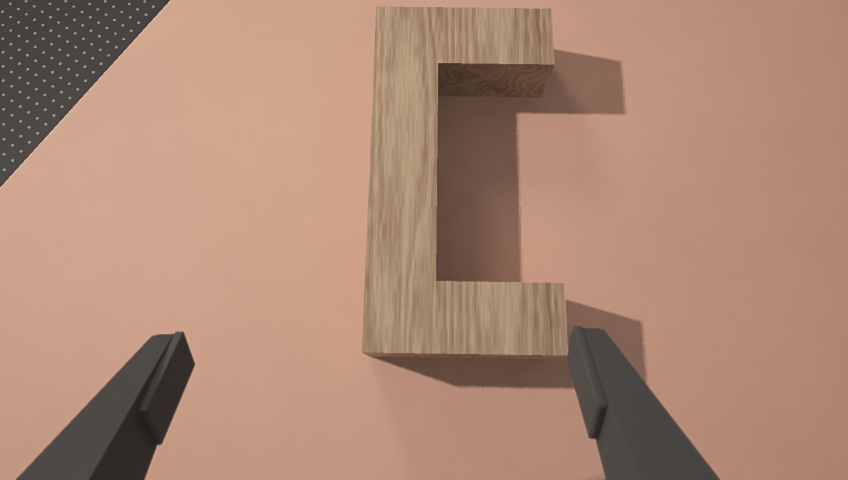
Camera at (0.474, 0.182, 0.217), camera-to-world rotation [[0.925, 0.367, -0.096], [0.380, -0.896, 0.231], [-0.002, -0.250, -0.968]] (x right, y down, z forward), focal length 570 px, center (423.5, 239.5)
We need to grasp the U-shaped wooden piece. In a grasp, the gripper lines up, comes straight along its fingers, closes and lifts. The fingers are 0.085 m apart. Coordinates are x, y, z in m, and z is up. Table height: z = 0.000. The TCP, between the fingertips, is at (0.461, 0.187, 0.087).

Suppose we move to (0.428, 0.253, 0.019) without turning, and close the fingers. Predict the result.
It's held firmly, and lifts cleanly.

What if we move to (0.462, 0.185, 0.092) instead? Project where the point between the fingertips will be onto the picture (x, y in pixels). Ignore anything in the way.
(381, 352)

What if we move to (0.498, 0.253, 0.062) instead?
(595, 183)

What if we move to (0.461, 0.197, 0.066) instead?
(401, 314)

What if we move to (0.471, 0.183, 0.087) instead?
(416, 376)

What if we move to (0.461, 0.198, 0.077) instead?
(401, 304)

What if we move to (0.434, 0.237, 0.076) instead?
(365, 132)

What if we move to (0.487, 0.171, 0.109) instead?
(471, 479)

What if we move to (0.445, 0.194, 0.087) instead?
(330, 286)
